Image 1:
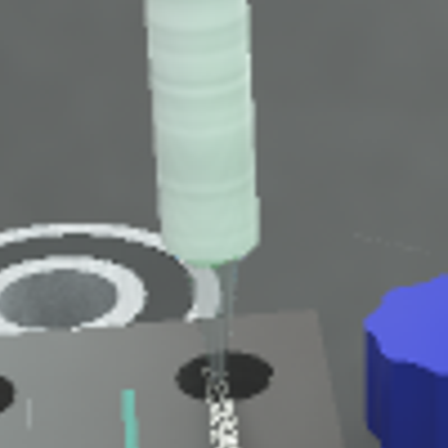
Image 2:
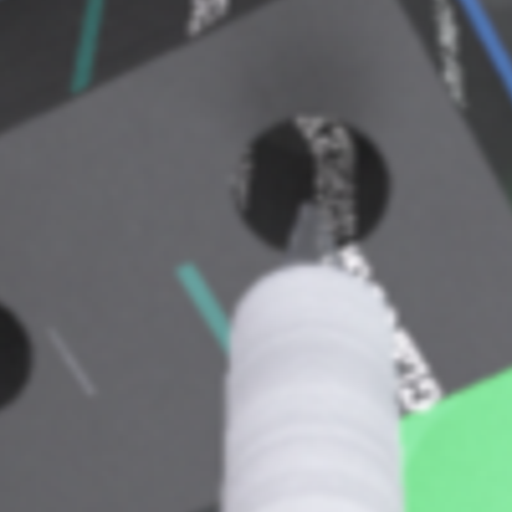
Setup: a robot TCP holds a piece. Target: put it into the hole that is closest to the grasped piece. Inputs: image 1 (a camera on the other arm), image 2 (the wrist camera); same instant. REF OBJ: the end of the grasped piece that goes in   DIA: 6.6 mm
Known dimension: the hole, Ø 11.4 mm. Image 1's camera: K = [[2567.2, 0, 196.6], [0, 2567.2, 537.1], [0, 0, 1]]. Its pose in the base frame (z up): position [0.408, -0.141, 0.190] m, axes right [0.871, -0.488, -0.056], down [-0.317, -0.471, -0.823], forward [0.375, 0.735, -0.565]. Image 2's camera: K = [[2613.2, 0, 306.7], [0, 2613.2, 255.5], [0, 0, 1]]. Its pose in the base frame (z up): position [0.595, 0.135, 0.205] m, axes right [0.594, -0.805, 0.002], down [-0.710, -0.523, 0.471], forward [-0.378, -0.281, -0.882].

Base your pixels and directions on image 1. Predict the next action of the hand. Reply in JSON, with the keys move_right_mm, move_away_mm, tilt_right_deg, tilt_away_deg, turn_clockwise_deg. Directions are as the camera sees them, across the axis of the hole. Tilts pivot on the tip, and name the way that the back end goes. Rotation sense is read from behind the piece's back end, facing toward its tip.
{"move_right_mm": 0.8, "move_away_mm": 1.5, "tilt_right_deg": 0, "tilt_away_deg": 0, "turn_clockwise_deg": 0}
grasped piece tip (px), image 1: (218, 381)
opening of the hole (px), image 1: (224, 376)
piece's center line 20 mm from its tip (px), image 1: (209, 225)
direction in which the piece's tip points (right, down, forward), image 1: [0.05, 0.82, 0.56]
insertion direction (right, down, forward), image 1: [0.06, 0.82, 0.56]
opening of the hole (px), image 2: (312, 187)
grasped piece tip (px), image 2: (311, 210)
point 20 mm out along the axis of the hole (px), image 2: (313, 325)
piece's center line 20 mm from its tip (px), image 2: (312, 350)
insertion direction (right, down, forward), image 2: [0.00, -0.47, 0.88]
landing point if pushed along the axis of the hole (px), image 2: (311, 208)
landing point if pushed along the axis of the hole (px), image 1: (218, 383)

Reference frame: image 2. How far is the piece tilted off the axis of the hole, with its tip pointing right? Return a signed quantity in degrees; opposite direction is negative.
0
